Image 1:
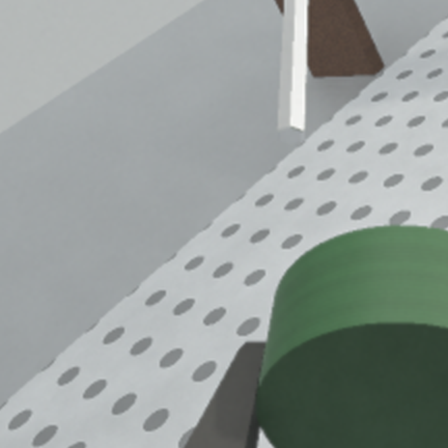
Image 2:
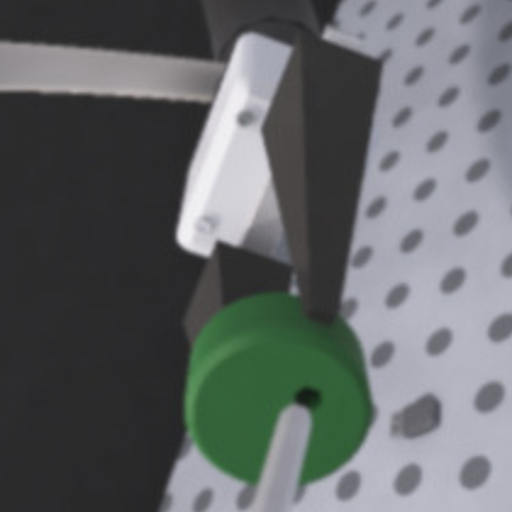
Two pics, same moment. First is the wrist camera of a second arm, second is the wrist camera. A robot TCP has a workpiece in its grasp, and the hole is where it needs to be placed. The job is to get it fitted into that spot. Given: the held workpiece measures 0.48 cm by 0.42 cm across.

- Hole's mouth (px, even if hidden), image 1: x=364, y=325
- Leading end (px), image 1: x=290, y=136
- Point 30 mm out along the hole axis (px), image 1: x=374, y=174
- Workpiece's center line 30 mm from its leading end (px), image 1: x=295, y=8
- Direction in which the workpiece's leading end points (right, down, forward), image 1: [0.04, 0.71, -0.71]
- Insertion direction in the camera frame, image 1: [-0.04, 0.56, -0.82]
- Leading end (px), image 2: x=296, y=417
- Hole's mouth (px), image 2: x=307, y=399
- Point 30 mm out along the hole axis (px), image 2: x=315, y=504
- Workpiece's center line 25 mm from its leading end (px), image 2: x=273, y=501
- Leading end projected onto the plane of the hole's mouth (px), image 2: x=291, y=324
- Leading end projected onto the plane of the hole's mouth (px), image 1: x=263, y=279

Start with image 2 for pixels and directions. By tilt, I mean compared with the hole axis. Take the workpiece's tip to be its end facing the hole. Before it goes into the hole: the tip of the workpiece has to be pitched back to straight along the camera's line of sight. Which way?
Toward the lens

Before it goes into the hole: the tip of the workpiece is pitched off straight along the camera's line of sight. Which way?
Away from the lens

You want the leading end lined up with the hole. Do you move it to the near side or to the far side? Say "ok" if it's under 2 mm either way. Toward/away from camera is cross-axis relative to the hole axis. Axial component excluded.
Far side

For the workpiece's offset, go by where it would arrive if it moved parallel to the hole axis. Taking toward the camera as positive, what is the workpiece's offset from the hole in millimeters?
15.4 mm

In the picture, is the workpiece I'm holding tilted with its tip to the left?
No

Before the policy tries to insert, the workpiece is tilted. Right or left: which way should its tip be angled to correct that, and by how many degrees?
Left, 8 degrees

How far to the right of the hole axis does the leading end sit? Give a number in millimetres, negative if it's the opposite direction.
-2.1

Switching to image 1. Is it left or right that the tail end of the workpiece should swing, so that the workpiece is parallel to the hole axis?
Right

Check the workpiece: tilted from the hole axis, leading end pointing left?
No
